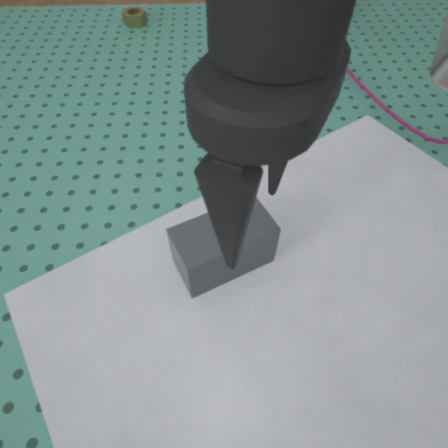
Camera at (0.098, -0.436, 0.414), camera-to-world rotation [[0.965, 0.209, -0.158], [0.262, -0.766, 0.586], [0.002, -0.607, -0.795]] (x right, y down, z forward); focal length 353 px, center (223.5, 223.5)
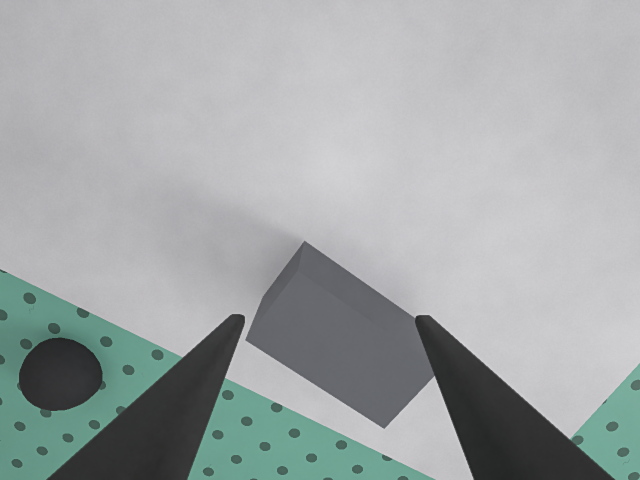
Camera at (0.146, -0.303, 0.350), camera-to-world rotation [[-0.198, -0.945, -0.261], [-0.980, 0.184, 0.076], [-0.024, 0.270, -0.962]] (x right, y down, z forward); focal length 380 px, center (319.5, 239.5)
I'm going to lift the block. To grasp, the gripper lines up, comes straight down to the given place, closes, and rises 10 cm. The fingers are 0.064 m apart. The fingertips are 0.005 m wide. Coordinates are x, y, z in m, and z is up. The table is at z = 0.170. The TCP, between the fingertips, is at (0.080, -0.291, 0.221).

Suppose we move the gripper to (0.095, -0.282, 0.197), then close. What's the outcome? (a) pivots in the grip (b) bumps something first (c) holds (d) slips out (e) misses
d

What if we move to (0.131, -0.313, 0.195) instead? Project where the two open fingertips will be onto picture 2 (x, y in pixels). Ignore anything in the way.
(281, 167) and (440, 166)
